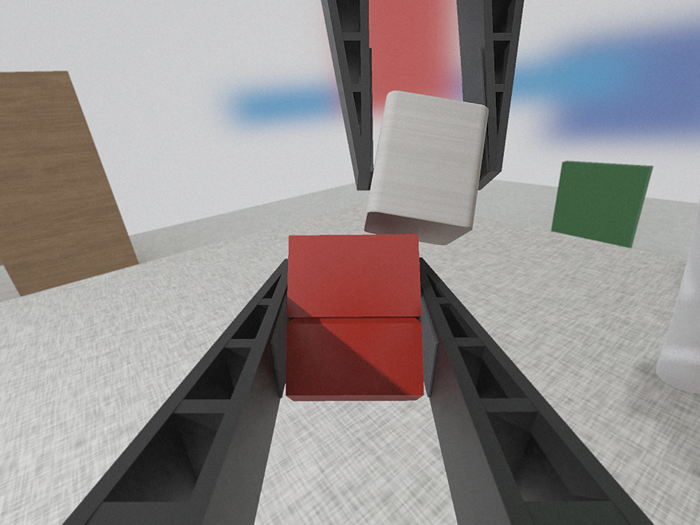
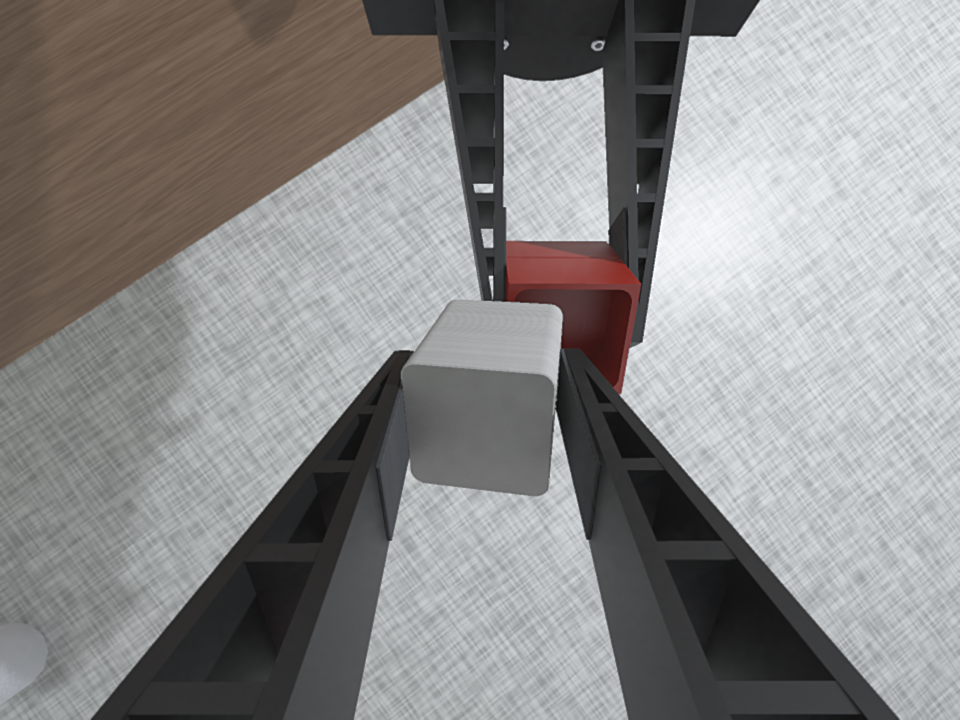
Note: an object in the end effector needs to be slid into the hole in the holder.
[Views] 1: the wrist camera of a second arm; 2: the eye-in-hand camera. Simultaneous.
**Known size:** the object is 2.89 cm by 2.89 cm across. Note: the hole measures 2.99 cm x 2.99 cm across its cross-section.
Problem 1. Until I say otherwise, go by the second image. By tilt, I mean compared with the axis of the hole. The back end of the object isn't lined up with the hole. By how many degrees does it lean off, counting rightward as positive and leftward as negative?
-9°
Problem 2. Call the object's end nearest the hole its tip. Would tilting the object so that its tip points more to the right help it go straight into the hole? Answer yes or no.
no
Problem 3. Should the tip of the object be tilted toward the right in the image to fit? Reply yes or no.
no
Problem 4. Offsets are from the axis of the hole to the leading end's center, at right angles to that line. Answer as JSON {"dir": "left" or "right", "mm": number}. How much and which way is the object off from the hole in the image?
{"dir": "left", "mm": 17}
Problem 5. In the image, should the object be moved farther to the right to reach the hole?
Yes
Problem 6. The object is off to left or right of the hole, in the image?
Left
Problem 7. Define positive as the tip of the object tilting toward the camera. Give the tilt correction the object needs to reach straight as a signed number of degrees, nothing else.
4
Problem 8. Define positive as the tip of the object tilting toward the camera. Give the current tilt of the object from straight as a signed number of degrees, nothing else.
-4
